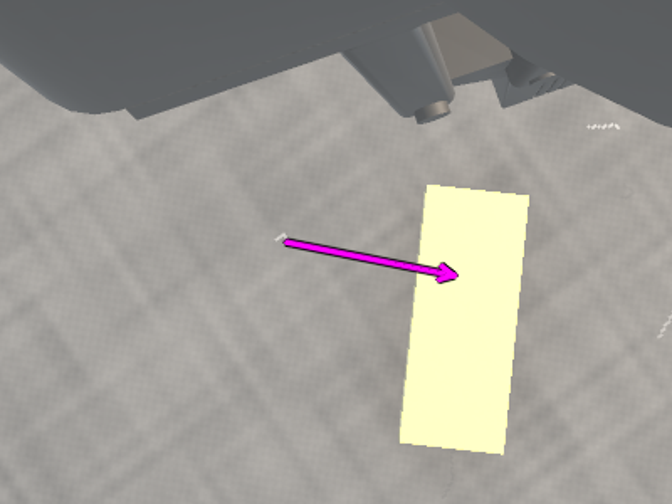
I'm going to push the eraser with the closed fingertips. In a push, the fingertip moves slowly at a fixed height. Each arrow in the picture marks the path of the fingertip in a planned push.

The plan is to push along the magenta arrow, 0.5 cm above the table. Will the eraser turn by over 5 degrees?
Yes.
